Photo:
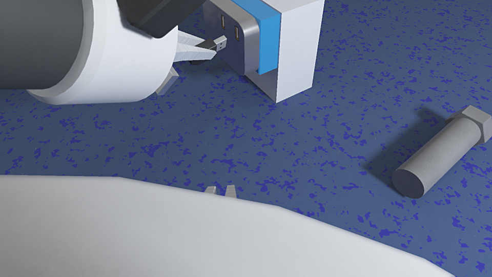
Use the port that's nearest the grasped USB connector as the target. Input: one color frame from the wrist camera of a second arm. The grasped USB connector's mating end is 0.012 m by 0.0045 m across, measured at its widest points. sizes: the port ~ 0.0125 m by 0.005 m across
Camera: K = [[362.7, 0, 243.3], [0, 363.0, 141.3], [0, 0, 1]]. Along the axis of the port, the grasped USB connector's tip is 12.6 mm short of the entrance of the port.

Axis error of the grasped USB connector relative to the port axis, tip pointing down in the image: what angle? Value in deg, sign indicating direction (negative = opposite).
-7
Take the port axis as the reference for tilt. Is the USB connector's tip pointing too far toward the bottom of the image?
No
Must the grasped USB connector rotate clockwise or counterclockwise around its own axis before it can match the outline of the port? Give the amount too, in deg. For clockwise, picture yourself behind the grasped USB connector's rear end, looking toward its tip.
Hard to tell from this view: somewhere between 4° clockwise and 29° counterclockwise. I'd look again from closer, or from another side.
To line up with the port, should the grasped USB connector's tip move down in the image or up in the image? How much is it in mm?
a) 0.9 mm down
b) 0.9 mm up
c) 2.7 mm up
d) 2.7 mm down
c
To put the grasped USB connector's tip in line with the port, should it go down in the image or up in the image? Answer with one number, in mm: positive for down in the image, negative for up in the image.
-2.7
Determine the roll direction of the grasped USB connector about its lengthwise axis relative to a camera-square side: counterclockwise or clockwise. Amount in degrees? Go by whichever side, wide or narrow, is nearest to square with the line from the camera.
Can't tell exactly from this view: somewhere between 22° counterclockwise and 55° counterclockwise. A closer look or another angle would help.
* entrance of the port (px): (236, 33)
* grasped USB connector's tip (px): (224, 41)
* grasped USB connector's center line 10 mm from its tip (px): (215, 46)
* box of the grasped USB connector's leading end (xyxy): [222, 34, 227, 47]
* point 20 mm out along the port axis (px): (217, 40)
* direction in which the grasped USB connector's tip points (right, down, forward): [0.80, -0.51, 0.32]
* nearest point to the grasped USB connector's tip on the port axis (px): (224, 37)
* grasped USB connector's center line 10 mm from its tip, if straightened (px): (214, 44)
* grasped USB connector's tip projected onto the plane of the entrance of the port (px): (237, 36)
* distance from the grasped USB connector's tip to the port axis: 3.2 mm
